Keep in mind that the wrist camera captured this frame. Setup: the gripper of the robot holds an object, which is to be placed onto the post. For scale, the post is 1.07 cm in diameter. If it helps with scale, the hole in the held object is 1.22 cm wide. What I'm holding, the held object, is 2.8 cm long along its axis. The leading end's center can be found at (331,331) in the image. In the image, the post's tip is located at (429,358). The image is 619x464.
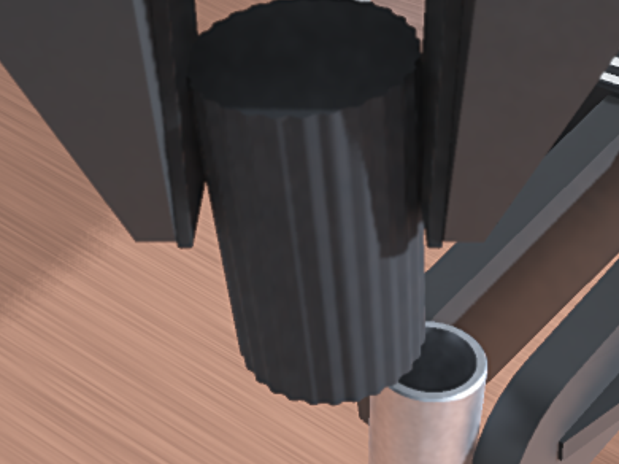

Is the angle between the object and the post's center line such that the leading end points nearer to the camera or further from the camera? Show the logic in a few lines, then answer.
Leading end at (331,331)
20 mm back along its center line: (312,146)
If it were straight, that would be at (332,131)
The difference has a component of 13.5 px nearer to the camera
At about 6.78 px/mm, that's 13.5 / 6.78 = 2.0 mm
Its tail end leans asin(2.0 / 20) = 6° that way, so its leading end points further from the camera
So: Further

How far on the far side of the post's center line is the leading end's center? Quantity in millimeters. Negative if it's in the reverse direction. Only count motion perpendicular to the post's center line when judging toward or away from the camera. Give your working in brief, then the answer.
Leading end at (331,331), post at (429,358)
Gap along the axis ≈ 5.1 mm
Pushed straight on, it lands at (331,373)
Its miss has a component of 20.6 px nearer to the camera
Scale that way ≈ 7.64 px/mm
Offset = 20.6 / 7.64 = 2.7 mm
So: -2.7

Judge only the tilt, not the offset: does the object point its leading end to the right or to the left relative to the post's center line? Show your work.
Leading end at (331,331)
20 mm back along its center line: (312,146)
If it were straight, that would be at (332,131)
The difference has a component of 17.8 px to the left
At about 13.32 px/mm, that's 17.8 / 13.32 = 1.3 mm
Its tail end leans asin(1.3 / 20) = 4° that way, so its leading end points to the right
So: Right

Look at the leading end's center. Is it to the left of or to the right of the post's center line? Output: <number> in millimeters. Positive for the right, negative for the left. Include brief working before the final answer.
Leading end at (331,331), post at (429,358)
Gap along the axis ≈ 5.1 mm
Pushed straight on, it lands at (331,373)
Its miss has a component of 97.1 px to the left
Scale that way ≈ 10.94 px/mm
Offset = 97.1 / 10.94 = 8.9 mm
So: -8.9

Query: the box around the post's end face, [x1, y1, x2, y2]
[371, 320, 487, 400]

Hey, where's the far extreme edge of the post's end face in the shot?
(428,320)

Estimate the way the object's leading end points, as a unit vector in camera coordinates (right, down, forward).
[0.07, 0.77, 0.64]

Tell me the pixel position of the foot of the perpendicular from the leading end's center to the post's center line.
(432,316)
